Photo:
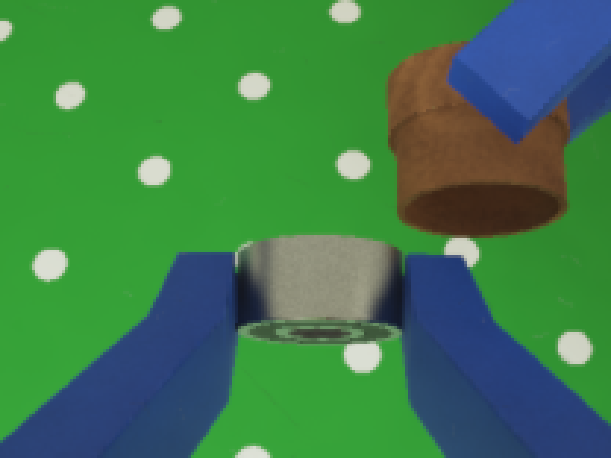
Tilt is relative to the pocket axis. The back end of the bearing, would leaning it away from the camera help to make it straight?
No
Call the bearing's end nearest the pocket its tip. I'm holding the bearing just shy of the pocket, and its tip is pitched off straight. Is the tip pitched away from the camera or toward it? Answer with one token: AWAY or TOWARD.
TOWARD
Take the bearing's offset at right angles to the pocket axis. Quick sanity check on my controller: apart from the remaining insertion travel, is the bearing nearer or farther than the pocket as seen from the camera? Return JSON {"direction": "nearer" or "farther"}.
{"direction": "nearer"}
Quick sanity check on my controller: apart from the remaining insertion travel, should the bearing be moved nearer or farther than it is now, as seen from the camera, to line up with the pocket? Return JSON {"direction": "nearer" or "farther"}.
{"direction": "farther"}
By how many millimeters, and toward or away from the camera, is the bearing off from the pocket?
12.3 mm toward the camera.
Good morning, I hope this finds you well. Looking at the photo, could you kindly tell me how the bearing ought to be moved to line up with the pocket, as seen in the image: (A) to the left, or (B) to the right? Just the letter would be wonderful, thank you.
B
